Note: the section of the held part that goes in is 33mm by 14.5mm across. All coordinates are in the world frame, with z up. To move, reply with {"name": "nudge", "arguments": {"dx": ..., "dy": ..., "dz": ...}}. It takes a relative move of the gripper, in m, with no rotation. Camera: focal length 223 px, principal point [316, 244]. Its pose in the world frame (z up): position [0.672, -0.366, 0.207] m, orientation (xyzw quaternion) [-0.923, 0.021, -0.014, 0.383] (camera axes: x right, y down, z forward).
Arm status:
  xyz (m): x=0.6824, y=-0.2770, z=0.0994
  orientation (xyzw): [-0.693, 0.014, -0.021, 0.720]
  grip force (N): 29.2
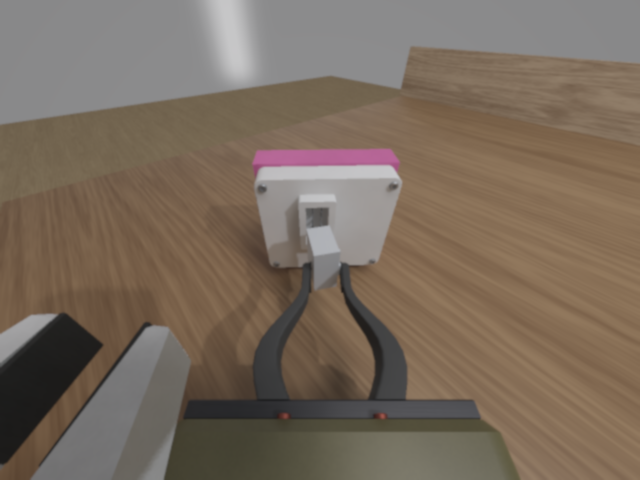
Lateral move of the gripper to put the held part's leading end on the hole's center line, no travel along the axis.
{"name": "nudge", "arguments": {"dx": 0.0001, "dy": 0.0000, "dz": 0.0051}}
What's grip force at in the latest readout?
29.2 N
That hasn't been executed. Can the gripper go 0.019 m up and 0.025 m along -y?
{"name": "nudge", "arguments": {"dx": 0.0000, "dy": -0.0250, "dz": 0.0190}}
